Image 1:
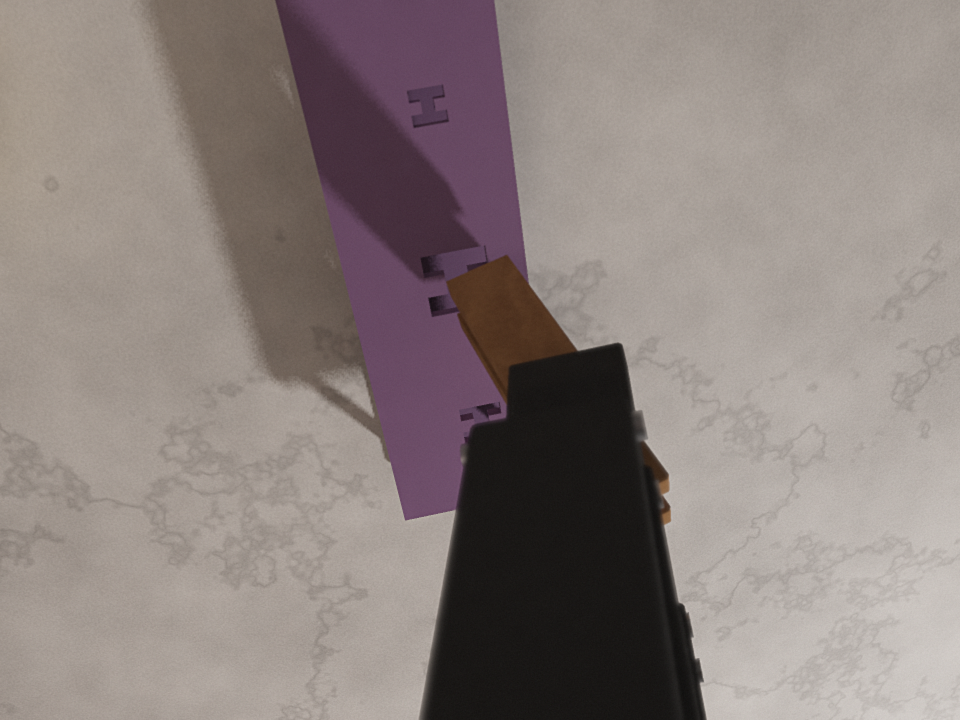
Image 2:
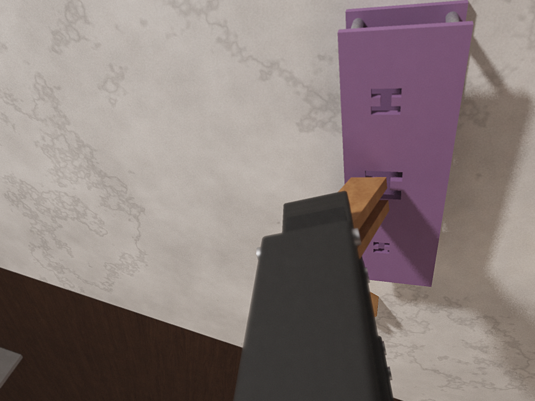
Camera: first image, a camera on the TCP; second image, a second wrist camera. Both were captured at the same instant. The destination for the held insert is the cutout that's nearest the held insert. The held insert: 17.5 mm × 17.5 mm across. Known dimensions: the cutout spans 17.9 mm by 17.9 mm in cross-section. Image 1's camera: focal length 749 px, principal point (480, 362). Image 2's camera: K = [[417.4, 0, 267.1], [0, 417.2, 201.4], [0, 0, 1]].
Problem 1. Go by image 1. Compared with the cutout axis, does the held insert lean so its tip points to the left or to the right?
Left
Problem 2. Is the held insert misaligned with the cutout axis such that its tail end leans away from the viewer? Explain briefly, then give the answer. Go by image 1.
If it were straight, the held insert would be seen about 24° from end-on
It's seen about 43° from end-on
Its tail end leans 43 - 24 = 19° away from the viewer, so its tip points toward the viewer
Final answer: Yes
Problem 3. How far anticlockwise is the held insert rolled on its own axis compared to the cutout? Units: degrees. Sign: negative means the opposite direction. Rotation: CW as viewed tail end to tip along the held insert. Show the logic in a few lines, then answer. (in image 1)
Across its tip, its midline runs from (455, 303) to (510, 278)
Matched to the cutout, that would run from (454, 300) to (511, 282)
So it's rolled about 9° anticlockwise
Final answer: 9
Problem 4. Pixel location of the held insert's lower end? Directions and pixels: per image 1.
(482, 291)
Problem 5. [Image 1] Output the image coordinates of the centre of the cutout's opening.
(458, 281)
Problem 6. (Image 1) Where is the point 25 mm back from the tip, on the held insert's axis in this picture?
(520, 349)
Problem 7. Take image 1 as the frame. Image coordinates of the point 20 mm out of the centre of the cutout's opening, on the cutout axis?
(467, 310)
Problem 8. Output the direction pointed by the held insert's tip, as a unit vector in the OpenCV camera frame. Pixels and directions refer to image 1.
[-0.37, -0.64, 0.68]
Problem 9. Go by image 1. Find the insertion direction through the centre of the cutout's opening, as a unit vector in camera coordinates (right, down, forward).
[-0.14, -0.46, 0.88]
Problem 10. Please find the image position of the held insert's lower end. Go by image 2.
(370, 193)
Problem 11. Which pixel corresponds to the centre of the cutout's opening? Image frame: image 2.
(383, 185)
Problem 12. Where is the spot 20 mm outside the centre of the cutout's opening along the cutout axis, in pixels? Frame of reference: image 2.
(380, 212)
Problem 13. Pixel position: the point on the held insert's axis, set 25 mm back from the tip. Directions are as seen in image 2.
(354, 214)
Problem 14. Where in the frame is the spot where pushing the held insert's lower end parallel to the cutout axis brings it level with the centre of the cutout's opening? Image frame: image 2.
(371, 183)
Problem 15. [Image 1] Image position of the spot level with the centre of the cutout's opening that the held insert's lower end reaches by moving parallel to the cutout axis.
(478, 280)
